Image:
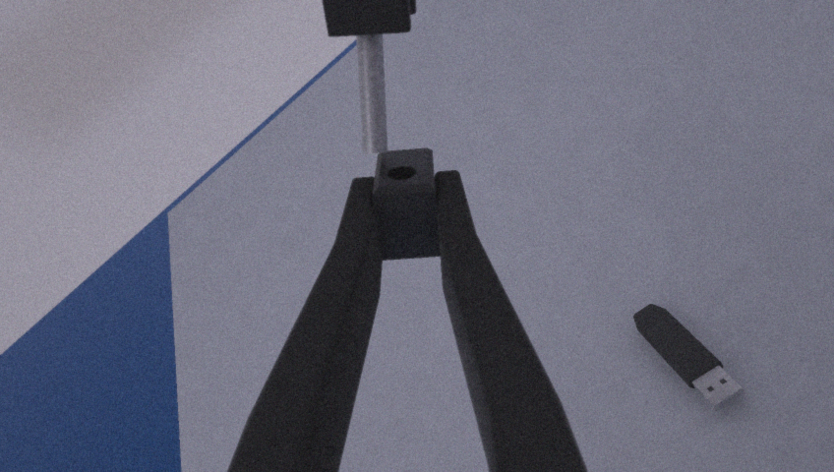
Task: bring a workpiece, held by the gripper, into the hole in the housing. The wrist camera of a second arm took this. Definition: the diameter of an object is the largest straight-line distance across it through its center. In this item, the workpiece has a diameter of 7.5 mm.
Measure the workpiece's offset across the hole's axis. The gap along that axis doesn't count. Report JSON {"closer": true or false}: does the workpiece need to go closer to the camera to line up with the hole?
{"closer": true}
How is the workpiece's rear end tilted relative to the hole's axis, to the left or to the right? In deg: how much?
right, 5 degrees
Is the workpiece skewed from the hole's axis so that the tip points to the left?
yes
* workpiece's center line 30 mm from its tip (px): [369, 45]
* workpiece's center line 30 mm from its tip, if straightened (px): [360, 48]
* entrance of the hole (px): [401, 172]
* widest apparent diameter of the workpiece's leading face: 25 px
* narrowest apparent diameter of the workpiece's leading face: 2 px
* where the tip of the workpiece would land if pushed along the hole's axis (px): [376, 161]
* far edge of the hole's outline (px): [400, 166]
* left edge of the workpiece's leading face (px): [362, 152]
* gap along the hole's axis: 3 mm
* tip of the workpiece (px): [375, 152]
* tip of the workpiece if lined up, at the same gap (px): [400, 163]
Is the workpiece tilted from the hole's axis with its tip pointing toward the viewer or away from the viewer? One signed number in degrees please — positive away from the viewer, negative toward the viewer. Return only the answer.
-21
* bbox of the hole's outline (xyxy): [387, 166, 416, 180]
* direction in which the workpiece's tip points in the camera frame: [0.03, 0.97, 0.23]
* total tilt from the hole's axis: 22 degrees
